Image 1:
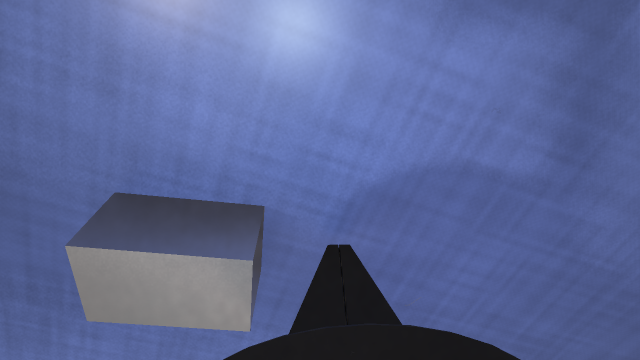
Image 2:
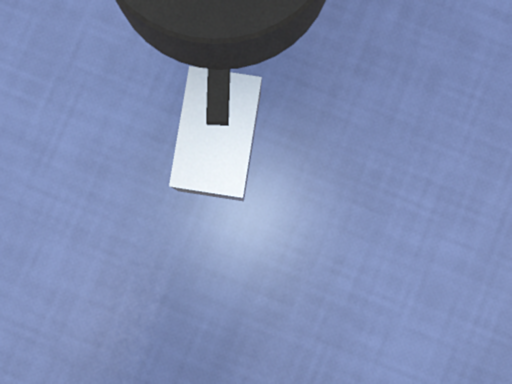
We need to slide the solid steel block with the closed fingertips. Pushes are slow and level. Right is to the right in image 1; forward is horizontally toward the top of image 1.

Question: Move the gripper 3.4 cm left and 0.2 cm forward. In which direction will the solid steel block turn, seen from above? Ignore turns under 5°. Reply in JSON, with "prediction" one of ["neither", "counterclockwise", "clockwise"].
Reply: {"prediction": "neither"}

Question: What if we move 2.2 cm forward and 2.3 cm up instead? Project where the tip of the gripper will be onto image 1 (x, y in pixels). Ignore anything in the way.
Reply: (345, 244)

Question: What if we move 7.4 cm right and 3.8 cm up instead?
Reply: (604, 335)

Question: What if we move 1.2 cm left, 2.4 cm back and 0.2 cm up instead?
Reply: (307, 299)

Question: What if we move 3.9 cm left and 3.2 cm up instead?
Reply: (214, 322)
